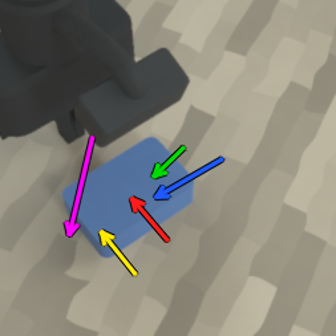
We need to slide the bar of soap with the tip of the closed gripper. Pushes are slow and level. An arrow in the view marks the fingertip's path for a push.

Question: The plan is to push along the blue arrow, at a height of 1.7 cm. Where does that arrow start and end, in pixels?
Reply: From [221, 159] to [156, 197]

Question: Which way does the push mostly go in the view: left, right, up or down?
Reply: left

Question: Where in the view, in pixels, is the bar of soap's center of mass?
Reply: [129, 196]

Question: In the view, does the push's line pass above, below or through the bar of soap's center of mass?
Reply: Below it

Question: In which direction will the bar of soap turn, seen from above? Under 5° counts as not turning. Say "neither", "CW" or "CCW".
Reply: CW
